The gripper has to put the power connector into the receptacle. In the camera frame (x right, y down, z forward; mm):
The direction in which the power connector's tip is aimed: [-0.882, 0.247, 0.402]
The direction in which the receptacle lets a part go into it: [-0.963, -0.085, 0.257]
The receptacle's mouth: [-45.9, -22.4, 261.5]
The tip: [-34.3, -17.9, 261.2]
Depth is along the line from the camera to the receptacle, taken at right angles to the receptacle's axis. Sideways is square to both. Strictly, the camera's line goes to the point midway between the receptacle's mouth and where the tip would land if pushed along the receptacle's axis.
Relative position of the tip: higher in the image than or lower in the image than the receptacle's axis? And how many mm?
Lower, 3.6 mm

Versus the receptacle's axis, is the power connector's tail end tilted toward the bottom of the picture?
No

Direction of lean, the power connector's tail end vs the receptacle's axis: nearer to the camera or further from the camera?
Nearer

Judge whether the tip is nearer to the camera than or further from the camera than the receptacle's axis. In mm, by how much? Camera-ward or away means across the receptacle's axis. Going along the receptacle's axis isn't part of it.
Further, 2.6 mm
